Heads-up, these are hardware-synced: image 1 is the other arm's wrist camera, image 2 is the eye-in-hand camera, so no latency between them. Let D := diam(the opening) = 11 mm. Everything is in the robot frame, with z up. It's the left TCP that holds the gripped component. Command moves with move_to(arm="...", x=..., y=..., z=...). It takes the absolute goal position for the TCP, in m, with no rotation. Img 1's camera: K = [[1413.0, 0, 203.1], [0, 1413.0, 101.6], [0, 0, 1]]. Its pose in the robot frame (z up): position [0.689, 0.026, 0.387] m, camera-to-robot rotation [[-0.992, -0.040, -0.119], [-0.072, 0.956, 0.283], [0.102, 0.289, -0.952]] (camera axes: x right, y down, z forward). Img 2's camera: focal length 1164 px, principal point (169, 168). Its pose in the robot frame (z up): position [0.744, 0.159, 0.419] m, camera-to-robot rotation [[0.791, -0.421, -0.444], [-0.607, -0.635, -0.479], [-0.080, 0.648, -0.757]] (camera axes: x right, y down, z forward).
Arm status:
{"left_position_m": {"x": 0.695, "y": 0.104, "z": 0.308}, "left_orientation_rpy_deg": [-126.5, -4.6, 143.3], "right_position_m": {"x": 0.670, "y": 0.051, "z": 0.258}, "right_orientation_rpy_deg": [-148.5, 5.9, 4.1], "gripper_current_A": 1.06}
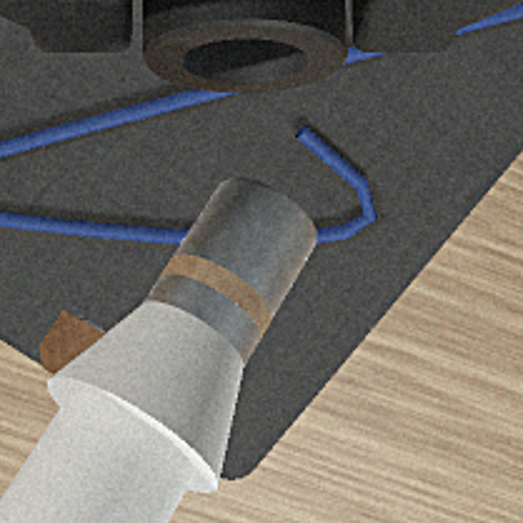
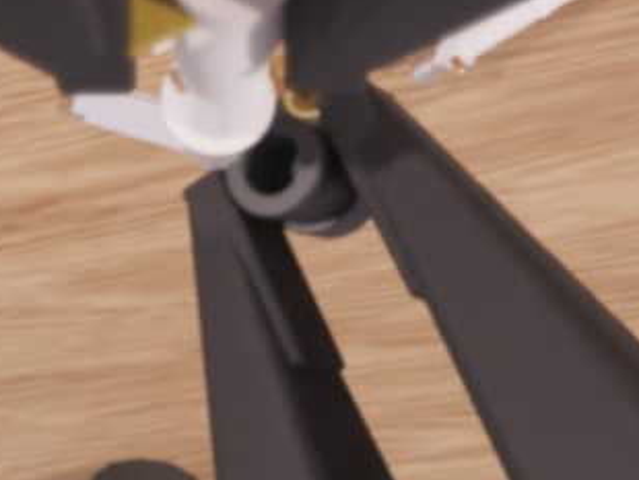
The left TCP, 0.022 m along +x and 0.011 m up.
move_to(arm="left", x=0.717, y=0.104, z=0.319)

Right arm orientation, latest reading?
[-148.5, 5.9, 4.1]
